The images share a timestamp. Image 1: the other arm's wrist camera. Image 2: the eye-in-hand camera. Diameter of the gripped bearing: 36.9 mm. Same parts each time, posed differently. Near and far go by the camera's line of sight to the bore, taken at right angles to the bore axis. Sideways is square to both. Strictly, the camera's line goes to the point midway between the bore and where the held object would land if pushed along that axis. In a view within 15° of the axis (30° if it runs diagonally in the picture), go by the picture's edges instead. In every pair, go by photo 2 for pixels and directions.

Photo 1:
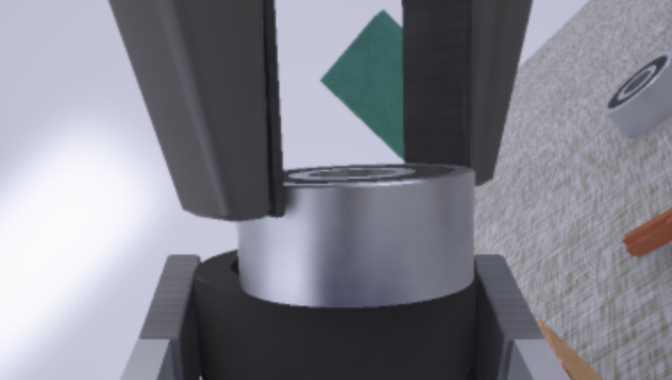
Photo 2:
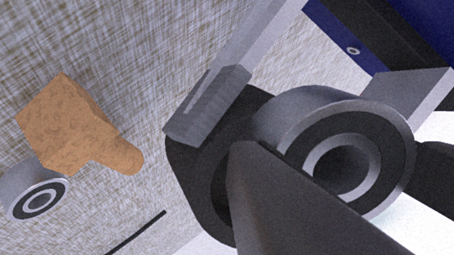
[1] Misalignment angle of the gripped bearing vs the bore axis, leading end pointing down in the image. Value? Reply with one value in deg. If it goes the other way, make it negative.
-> 0
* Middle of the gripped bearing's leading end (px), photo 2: (302, 145)
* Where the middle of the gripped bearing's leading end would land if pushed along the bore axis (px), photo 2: (301, 145)
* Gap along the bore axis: 0.2 mm

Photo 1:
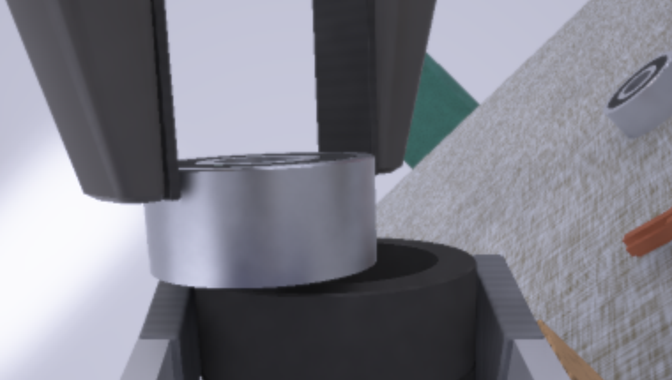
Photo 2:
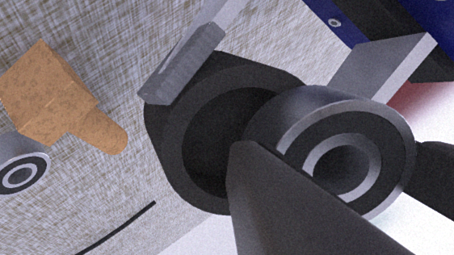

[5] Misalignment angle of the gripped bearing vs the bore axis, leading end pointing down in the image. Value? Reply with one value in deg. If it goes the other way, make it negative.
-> 0

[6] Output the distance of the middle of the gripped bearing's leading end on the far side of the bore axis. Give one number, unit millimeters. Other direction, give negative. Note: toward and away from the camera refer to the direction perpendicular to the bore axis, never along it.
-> 12.5
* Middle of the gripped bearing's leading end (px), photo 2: (302, 145)
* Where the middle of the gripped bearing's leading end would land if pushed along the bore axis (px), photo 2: (296, 142)
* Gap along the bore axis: 2.6 mm

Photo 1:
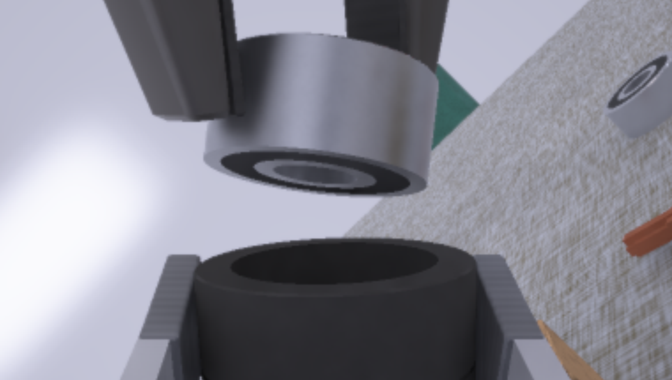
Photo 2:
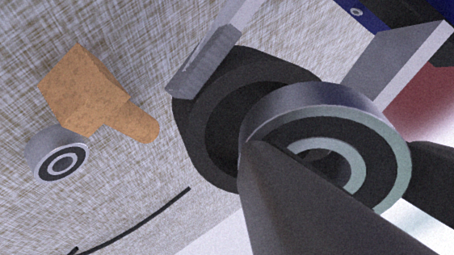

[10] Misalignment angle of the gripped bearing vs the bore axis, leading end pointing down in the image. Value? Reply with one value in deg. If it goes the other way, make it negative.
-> -16

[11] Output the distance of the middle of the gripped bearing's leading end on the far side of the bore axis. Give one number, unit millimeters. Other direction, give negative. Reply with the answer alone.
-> 2.4
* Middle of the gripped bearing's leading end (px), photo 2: (307, 140)
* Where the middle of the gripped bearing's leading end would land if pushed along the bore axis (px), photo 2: (283, 121)
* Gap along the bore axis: 16.1 mm
